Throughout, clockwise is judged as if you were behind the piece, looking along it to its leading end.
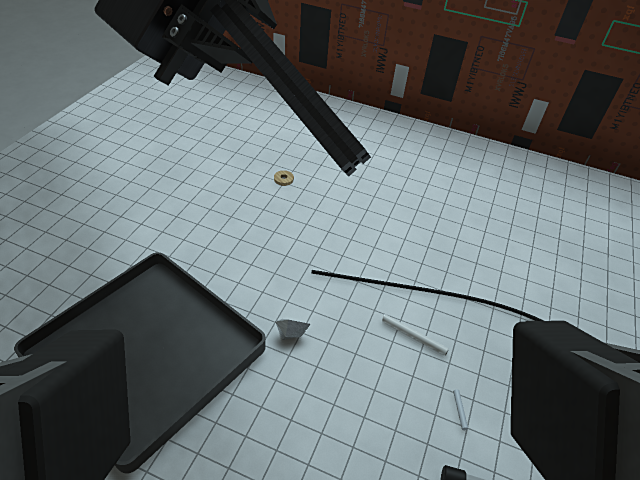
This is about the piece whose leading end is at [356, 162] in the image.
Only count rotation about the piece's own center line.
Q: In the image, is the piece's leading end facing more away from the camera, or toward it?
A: Toward
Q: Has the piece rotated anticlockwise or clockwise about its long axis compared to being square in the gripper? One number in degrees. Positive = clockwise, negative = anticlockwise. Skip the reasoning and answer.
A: -7
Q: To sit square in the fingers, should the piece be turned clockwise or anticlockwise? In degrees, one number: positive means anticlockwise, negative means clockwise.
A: -7
